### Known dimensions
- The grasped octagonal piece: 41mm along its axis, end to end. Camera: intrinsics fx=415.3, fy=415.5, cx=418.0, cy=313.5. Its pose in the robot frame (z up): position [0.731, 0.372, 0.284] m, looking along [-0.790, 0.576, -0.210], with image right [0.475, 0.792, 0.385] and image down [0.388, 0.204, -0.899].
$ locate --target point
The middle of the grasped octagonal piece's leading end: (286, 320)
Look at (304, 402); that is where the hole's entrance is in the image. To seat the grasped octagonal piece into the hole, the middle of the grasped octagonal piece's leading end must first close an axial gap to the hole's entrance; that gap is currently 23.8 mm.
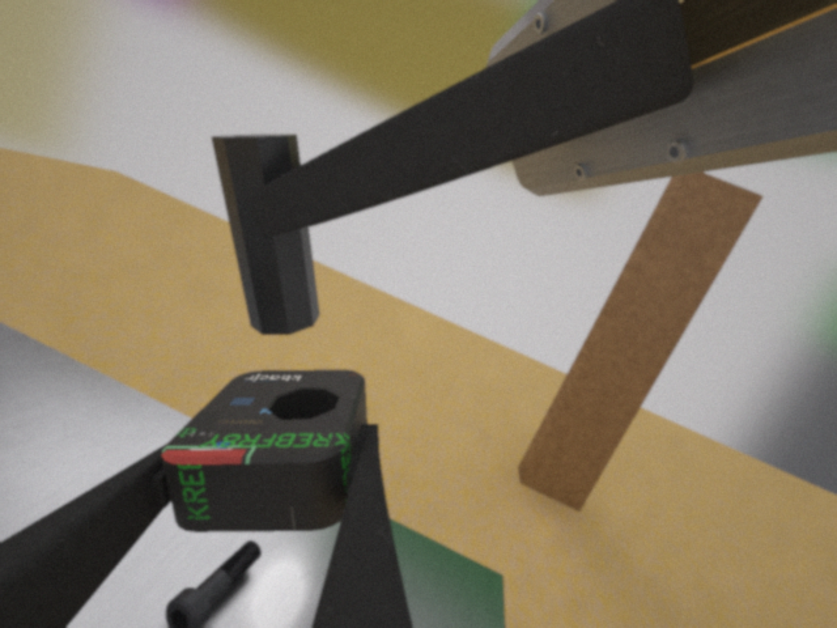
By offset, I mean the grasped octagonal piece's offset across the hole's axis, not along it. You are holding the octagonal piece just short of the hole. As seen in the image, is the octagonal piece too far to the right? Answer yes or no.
No

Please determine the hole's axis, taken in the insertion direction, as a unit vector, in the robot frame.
[0.16, 0.36, -0.92]

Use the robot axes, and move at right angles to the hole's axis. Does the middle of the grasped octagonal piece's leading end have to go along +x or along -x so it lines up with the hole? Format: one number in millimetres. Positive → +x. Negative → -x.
-2.7

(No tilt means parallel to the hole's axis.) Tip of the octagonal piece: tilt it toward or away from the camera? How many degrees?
Toward, 9.0°

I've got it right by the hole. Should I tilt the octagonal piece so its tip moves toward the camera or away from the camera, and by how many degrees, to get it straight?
Tip toward the camera, 9.0°

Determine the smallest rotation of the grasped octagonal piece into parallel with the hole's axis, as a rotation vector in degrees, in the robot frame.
[-5, -7, -4]

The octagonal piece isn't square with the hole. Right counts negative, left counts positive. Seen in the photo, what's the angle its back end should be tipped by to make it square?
-3.0°

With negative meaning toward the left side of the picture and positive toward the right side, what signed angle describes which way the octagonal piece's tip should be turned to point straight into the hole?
-3.0°

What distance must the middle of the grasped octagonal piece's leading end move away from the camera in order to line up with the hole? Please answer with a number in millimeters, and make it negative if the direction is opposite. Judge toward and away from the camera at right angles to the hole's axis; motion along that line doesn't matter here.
3.2

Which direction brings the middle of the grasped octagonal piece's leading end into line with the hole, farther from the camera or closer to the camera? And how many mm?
3.2 mm farther

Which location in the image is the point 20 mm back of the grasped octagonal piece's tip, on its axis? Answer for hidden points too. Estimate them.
(272, 238)

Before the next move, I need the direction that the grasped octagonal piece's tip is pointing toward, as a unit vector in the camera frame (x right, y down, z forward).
[0.01, 0.90, 0.43]

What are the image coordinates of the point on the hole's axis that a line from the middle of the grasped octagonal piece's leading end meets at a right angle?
(296, 315)

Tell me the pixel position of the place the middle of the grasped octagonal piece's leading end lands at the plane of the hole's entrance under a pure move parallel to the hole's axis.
(295, 409)
